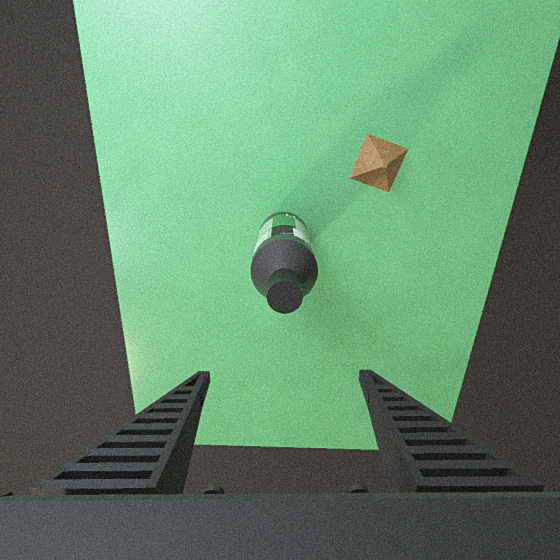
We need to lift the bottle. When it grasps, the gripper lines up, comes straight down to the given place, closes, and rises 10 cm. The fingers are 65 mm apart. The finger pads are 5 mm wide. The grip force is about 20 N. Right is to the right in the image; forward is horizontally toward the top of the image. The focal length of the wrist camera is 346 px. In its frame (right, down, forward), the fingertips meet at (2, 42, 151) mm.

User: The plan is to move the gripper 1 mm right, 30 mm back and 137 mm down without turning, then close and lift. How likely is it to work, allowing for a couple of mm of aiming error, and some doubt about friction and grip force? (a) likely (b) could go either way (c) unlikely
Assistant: b
